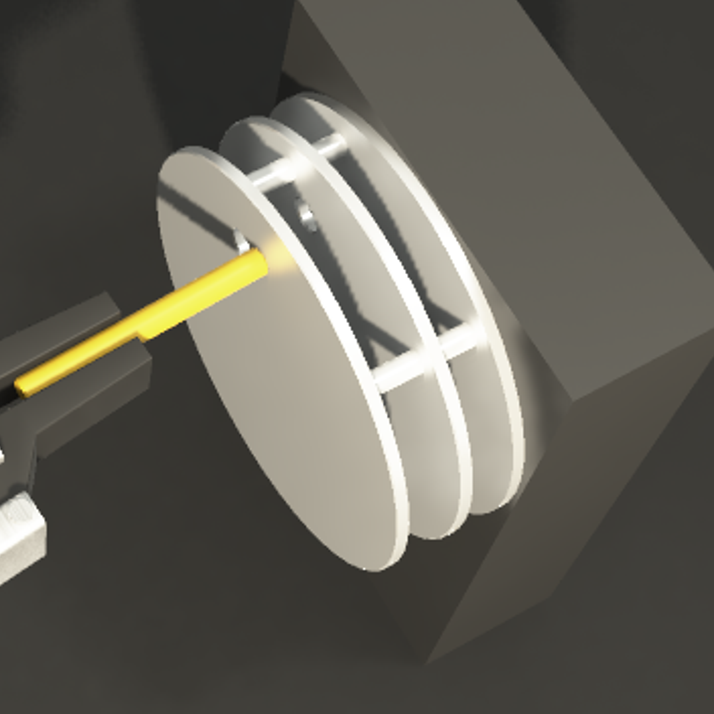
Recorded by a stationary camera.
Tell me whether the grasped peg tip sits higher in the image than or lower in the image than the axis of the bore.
lower

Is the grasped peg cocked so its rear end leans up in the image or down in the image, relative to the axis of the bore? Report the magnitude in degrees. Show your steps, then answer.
Tip at (261, 260)
50 mm back along its center line: (42, 380)
If it were straight, that would be at (36, 370)
The difference has a component of 12.5 px down in the image
At about 5.25 px/mm, that's 12.5 / 5.25 = 2.4 mm
Its rear end leans asin(2.4 / 50) = 3° that way, so its tip points up in the image
Final answer: 3° down

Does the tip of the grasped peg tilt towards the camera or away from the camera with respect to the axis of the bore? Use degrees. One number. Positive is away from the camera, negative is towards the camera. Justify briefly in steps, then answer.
If it were straight, the grasped peg would be seen about 72° from end-on
It's seen about 71° from end-on
Its rear end leans 72 - 71 = 1° towards the camera, so its tip points away from the camera
Final answer: 1

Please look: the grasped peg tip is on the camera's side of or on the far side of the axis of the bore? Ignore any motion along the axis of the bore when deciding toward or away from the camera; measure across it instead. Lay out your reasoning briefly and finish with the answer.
Tip at (261, 260), bore at (241, 246)
Gap along the axis ≈ 0.3 mm
Pushed straight in, it lands at (262, 259)
Its miss has a component of 12.8 px towards the camera
Scale that way ≈ 1.52 px/mm
Offset = 12.8 / 1.52 = 8.4 mm
Final answer: camera's side

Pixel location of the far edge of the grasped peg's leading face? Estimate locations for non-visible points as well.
(257, 261)

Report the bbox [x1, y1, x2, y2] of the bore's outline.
[232, 229, 251, 262]

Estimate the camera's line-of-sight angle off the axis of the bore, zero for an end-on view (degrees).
73

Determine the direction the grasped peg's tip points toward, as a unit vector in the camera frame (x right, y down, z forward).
[0.84, -0.47, 0.25]
